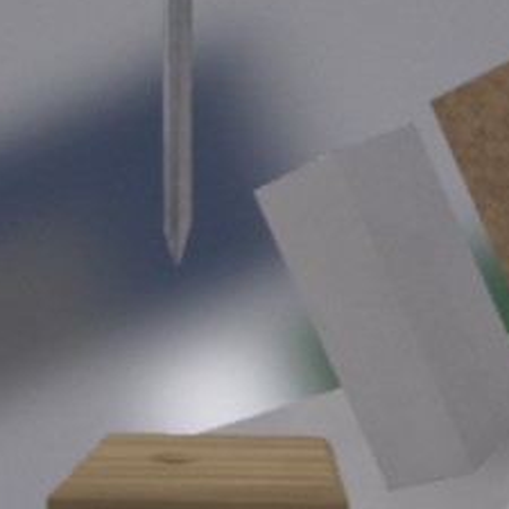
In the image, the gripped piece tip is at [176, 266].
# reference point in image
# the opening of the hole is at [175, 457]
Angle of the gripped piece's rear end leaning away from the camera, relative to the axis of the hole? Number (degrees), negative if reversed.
0.0
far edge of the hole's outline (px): [175, 453]
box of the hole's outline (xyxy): [154, 453, 196, 462]
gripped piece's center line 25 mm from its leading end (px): [177, 42]
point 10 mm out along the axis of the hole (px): [176, 372]
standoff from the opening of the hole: 22.1 mm
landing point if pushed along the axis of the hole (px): [175, 457]
